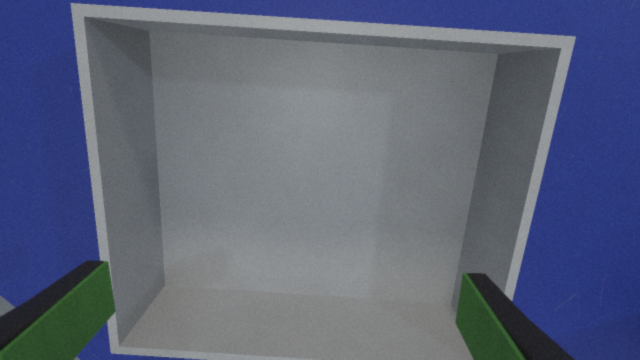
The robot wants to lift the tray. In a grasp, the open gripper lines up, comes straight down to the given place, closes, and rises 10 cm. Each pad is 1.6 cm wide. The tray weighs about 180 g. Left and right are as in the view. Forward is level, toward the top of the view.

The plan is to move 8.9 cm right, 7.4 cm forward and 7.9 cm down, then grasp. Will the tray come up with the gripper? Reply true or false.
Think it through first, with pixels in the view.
Open fingertips: (394, 33) and (626, 40)
Their height above the table: 1.8 cm
Way in: a finger hits the tray at (411, 25).
Answer: false

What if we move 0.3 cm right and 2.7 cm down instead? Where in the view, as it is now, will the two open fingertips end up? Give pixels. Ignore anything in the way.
(162, 244) and (441, 253)

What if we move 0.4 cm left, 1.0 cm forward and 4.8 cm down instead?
(163, 198) and (409, 205)

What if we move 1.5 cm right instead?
(166, 287) and (514, 298)
